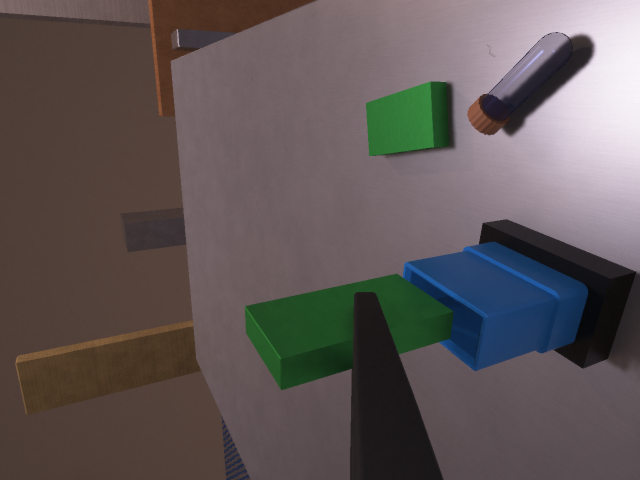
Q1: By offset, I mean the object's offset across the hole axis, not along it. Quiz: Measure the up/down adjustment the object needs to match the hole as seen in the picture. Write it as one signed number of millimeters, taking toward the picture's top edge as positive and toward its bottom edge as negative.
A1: -5.0 mm
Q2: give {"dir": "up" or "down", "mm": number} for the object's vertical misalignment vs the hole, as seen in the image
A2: {"dir": "up", "mm": 5.0}
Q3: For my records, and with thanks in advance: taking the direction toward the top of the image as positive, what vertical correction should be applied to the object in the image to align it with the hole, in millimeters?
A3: -5.0 mm
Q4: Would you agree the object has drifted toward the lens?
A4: No
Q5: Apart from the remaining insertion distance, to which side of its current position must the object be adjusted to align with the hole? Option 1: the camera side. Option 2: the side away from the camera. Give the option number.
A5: 1
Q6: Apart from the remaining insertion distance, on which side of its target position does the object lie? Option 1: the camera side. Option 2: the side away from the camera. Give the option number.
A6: 2
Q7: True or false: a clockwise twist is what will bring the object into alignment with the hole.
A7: True
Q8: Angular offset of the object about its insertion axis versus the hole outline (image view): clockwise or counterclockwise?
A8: counterclockwise
